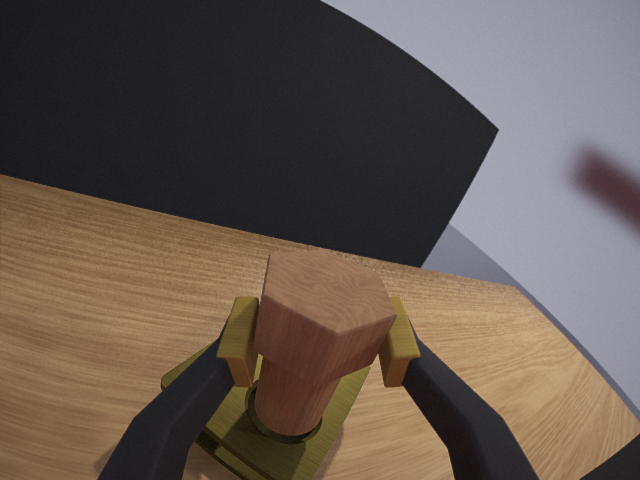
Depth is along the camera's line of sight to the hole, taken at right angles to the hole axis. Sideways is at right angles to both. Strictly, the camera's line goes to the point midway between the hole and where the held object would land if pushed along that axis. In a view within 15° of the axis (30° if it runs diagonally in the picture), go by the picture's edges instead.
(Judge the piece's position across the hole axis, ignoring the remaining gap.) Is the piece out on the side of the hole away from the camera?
No
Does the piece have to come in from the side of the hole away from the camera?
No
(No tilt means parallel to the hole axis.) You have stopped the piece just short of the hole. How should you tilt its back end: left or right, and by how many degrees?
Right, 9°
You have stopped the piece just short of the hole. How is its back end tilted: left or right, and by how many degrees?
Left, 9°
